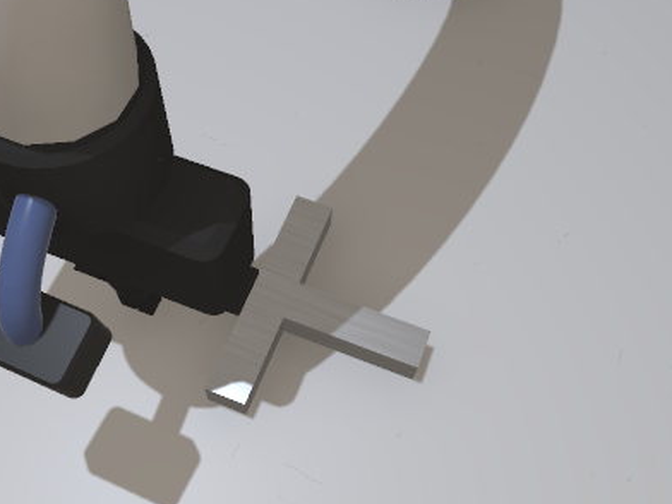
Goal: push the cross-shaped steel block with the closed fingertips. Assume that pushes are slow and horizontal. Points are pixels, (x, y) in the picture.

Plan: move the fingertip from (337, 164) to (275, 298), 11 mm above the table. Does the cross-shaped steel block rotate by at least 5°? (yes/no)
no

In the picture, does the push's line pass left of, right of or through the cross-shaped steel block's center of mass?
Through it

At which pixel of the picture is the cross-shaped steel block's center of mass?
(272, 300)

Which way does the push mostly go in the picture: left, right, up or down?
down
